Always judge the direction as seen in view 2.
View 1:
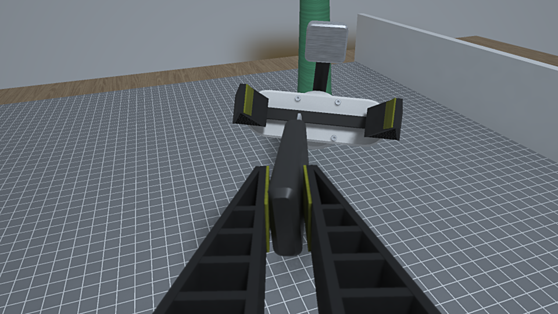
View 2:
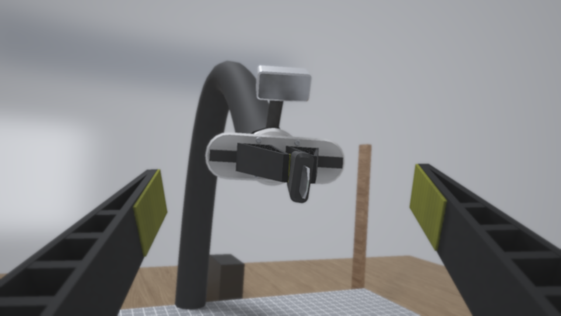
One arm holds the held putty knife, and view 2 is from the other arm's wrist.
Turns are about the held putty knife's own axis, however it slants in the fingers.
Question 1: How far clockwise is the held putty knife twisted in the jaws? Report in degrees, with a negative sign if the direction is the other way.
4.8
